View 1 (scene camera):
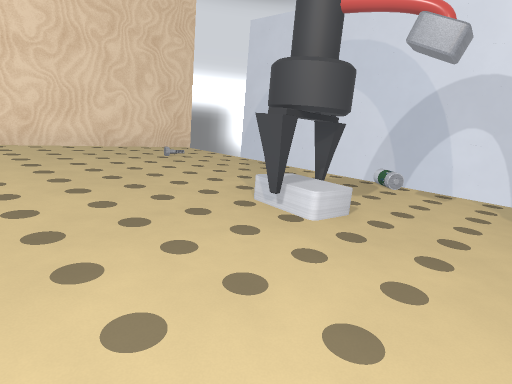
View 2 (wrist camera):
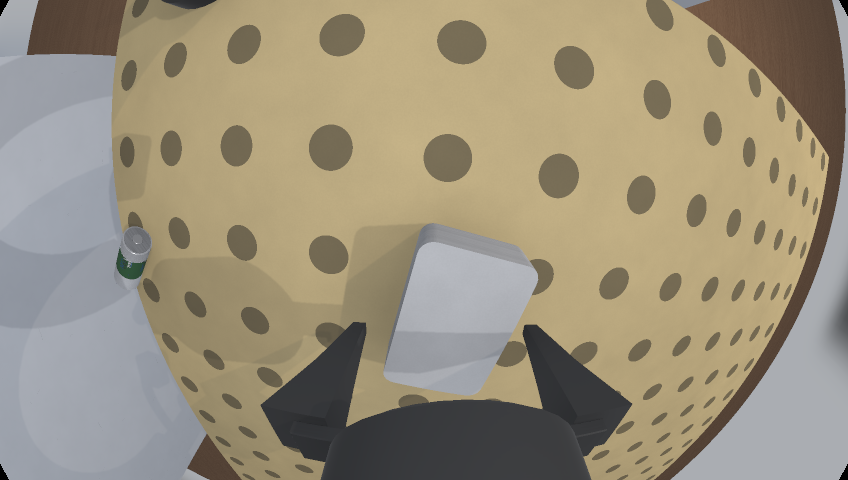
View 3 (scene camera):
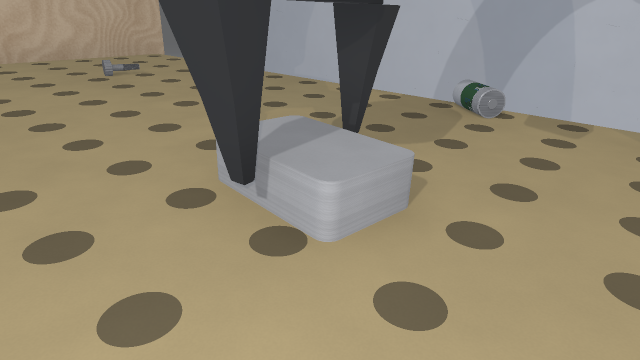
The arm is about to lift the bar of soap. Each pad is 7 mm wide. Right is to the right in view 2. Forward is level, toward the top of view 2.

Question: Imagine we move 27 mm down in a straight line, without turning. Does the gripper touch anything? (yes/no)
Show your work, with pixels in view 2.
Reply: Path of the gripper's tip: [446, 329] to [444, 302]
Height above the table: 18 mm to -9 mm
After 18 mm, a finger hits the table at [515, 314].
Answer: yes
